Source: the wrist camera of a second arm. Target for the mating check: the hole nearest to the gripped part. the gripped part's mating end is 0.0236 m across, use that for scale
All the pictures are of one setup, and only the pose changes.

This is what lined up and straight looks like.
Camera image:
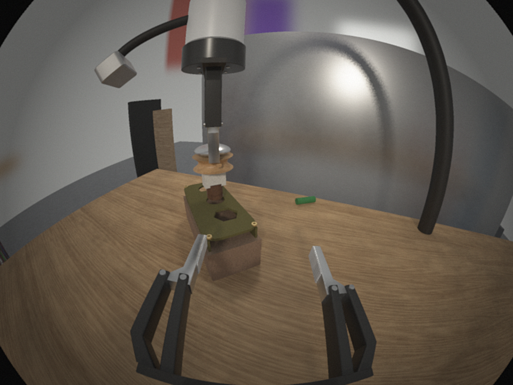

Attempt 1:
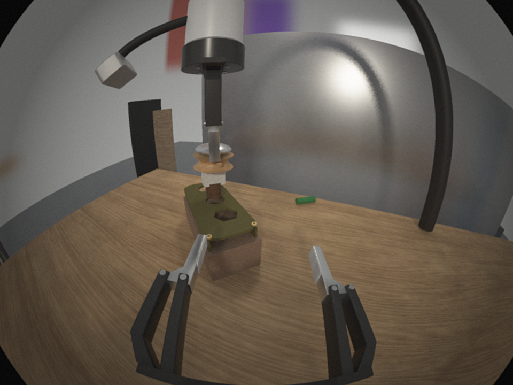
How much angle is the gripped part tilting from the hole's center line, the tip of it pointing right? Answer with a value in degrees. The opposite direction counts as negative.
-2.7
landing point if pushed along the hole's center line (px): [213, 198]
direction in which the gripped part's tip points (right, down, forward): [-0.08, 0.89, 0.45]
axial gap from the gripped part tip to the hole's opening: 5.2 mm

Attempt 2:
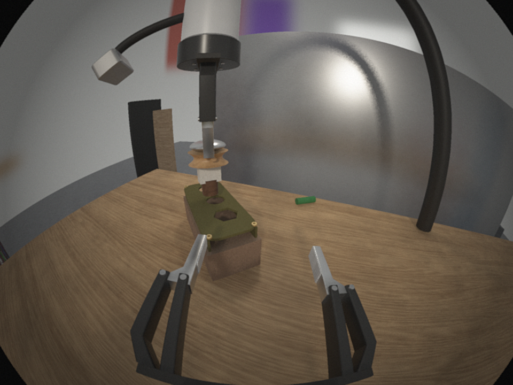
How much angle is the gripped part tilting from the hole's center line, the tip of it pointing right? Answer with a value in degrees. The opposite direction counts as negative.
-0.2
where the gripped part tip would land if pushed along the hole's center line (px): [211, 199]
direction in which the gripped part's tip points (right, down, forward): [-0.03, 0.91, 0.41]
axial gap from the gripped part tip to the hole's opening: 10.2 mm

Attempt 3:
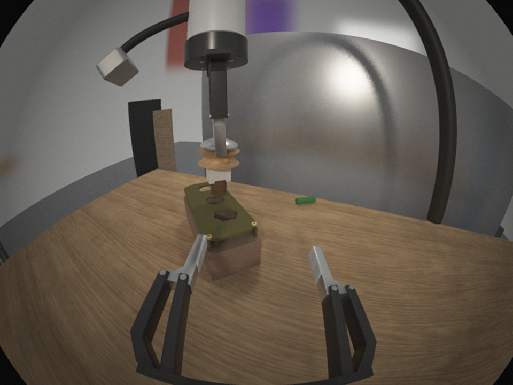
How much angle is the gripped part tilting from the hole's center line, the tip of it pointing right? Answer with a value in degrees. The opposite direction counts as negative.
-2.8
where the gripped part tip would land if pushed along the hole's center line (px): [219, 200]
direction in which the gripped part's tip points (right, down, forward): [-0.09, 0.88, 0.47]
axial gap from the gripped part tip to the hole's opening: 12.2 mm

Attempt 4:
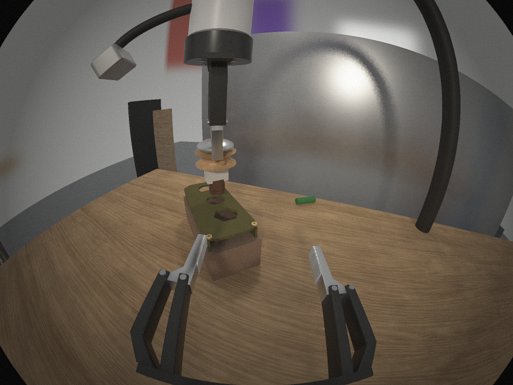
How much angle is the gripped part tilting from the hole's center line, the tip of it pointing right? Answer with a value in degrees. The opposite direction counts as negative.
-0.5
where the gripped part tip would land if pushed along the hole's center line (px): [217, 198]
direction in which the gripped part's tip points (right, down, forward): [-0.07, 0.84, 0.53]
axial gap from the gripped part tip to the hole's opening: 11.6 mm

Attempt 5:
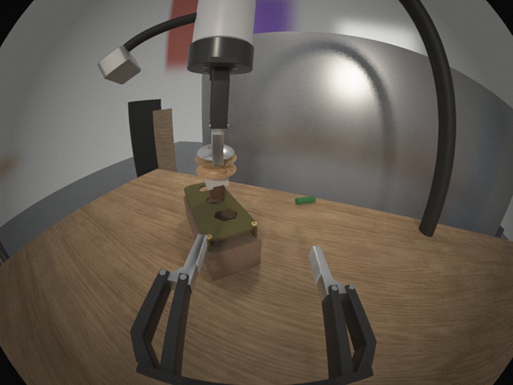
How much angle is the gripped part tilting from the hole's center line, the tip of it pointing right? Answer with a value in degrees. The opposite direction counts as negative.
-0.3
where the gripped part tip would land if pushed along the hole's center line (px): [217, 197]
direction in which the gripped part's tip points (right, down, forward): [-0.09, 0.80, 0.60]
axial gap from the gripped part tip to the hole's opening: 3.8 mm

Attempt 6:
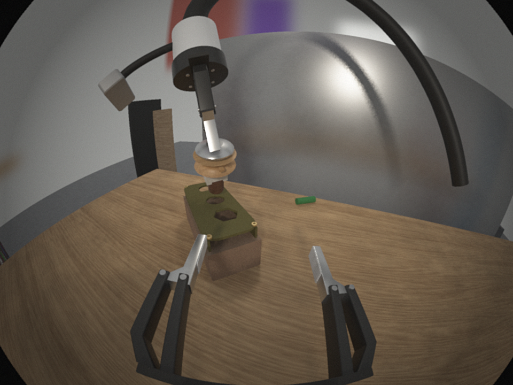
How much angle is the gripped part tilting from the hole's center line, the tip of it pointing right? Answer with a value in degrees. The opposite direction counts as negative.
-0.6
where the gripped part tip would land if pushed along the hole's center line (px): [216, 197]
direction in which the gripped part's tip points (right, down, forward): [-0.12, 0.69, 0.71]
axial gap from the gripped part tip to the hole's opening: 13.6 mm

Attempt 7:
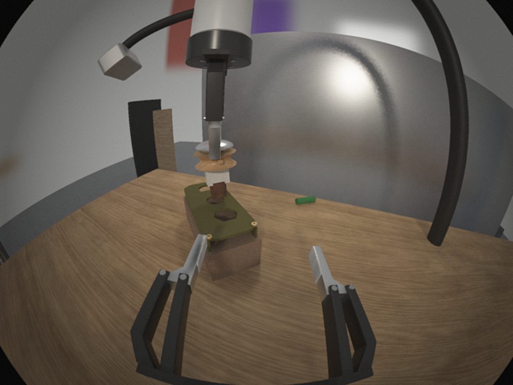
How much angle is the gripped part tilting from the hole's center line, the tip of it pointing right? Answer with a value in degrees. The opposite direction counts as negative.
+2.5
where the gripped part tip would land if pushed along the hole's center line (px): [219, 201]
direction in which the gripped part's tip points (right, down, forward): [0.00, 0.89, 0.46]
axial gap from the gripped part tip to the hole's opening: 10.9 mm
